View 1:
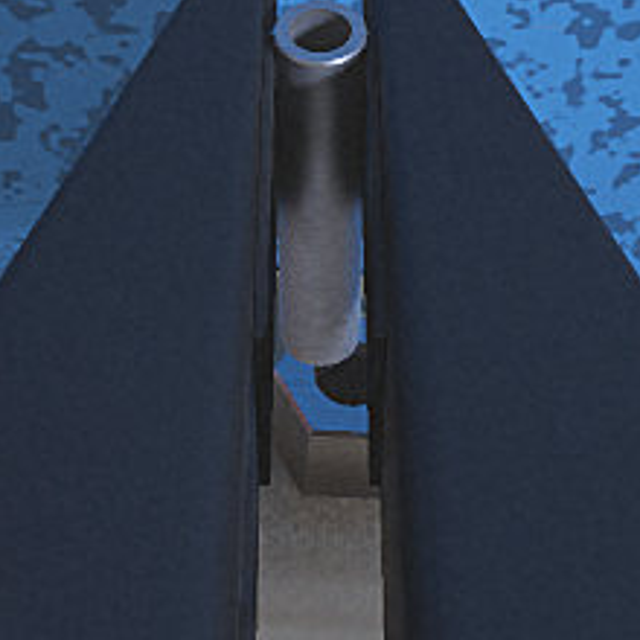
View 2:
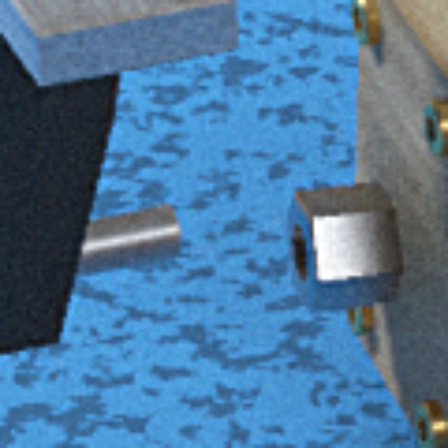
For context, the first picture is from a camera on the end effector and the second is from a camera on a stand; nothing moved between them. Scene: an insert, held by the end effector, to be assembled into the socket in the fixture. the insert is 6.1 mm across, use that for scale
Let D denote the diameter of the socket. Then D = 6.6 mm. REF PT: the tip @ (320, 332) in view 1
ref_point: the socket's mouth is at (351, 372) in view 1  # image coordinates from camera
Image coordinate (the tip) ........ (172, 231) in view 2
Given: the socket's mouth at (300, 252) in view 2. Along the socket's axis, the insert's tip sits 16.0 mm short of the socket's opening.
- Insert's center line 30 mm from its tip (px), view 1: (320, 50)
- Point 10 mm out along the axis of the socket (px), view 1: (362, 305)
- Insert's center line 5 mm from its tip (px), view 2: (130, 239)
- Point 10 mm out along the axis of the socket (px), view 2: (215, 262)
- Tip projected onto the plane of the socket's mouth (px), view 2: (310, 214)
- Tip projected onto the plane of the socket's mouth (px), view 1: (305, 442)
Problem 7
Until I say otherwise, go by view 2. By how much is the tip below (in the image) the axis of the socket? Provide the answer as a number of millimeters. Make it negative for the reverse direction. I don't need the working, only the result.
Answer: -4.1
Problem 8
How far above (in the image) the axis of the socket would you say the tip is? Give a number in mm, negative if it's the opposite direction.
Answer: 4.1
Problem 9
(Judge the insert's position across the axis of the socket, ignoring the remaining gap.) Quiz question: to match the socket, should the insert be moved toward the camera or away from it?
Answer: Away from it
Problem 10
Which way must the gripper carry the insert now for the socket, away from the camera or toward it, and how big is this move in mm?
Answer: Away from the camera, 6.7 mm.
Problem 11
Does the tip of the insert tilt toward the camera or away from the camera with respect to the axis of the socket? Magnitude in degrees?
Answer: Away, 3°
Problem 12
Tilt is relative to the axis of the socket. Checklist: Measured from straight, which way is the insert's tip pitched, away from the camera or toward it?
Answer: The tip is pitched 3° away from the camera.
